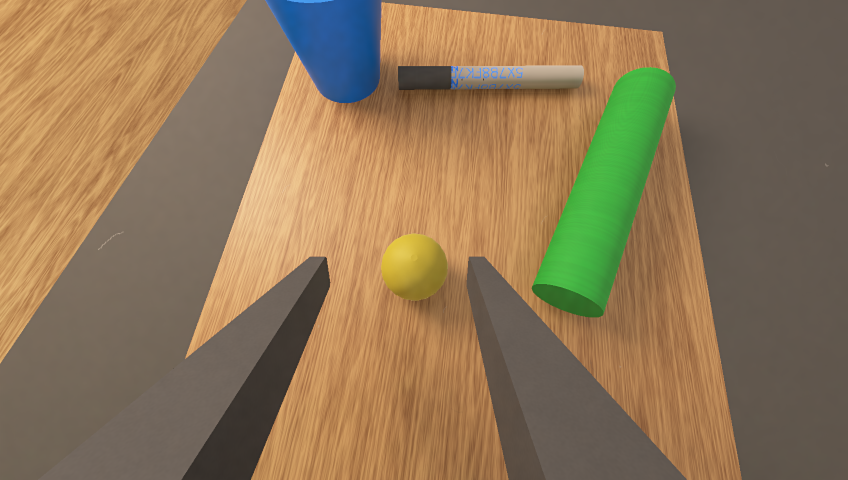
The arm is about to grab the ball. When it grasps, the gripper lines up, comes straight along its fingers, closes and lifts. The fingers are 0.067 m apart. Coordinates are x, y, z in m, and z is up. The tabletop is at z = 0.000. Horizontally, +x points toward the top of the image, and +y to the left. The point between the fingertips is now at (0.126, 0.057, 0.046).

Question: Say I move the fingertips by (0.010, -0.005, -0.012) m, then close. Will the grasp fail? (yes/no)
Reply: yes

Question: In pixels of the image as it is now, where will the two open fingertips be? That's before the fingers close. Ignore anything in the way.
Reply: (345, 257) and (472, 257)

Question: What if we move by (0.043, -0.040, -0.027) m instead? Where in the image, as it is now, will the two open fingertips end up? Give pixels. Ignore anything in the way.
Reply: (413, 212) and (522, 212)

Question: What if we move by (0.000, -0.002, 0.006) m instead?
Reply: (330, 267) and (474, 267)

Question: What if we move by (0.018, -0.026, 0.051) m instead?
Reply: (370, 184) and (560, 185)

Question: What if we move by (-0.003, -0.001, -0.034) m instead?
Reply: (345, 290) and (460, 290)
